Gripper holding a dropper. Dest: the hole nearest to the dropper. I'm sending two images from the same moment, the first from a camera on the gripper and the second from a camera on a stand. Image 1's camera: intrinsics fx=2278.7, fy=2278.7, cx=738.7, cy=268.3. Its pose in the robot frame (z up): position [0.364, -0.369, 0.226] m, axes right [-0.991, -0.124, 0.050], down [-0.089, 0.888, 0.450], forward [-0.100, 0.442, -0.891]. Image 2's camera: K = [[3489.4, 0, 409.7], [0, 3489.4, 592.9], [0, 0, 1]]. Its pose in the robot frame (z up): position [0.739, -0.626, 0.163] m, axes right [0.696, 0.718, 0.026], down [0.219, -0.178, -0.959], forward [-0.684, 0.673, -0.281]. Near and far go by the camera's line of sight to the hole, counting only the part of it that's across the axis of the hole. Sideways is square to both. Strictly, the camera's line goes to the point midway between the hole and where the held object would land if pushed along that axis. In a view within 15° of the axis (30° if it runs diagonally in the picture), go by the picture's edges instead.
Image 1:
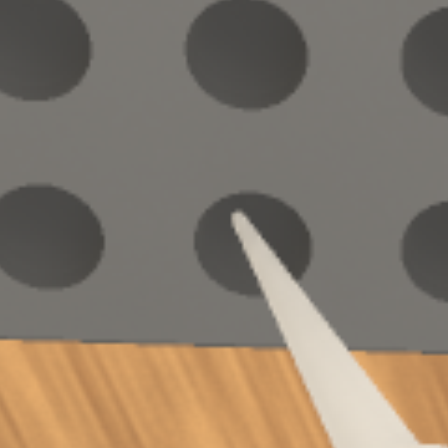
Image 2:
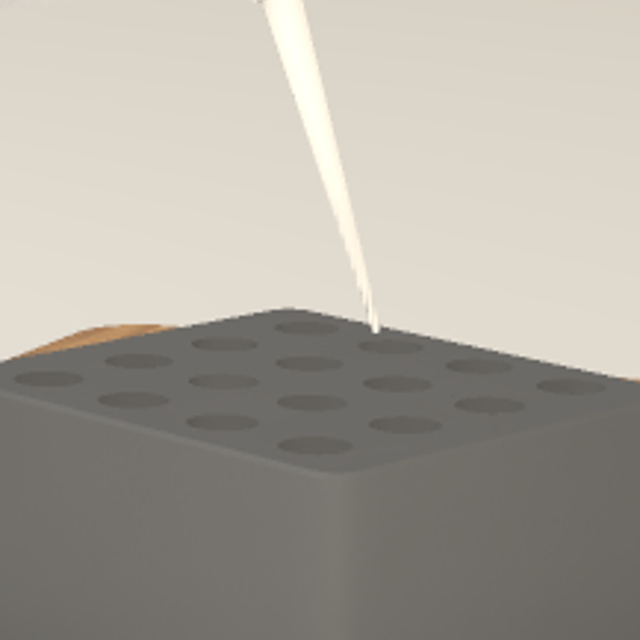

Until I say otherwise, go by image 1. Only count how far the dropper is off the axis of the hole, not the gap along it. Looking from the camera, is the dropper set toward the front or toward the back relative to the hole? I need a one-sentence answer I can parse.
It is set toward the front.
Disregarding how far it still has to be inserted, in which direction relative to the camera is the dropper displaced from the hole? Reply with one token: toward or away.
toward
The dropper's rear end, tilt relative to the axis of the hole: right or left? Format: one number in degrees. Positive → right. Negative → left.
+18
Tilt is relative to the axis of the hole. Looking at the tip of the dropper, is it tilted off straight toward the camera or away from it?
Away
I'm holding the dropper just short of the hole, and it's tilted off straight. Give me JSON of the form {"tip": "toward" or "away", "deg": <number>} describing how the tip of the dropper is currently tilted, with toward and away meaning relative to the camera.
{"tip": "away", "deg": 10}
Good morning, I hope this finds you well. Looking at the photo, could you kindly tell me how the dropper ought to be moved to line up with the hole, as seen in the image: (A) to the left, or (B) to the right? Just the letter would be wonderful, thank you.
B
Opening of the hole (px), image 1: (253, 245)
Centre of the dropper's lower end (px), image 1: (237, 217)
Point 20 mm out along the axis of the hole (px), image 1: (215, 363)
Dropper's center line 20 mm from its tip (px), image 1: (296, 316)
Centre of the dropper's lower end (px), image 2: (377, 332)
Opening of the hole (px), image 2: (391, 346)
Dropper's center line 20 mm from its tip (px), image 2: (338, 197)
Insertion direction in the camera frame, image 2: [-0.03, 0.96, 0.28]
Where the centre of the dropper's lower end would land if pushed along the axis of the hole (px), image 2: (376, 351)
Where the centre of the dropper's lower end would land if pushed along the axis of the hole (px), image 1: (242, 203)
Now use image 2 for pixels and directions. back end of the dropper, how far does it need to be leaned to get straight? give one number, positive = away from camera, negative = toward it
-12°
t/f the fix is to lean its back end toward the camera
true
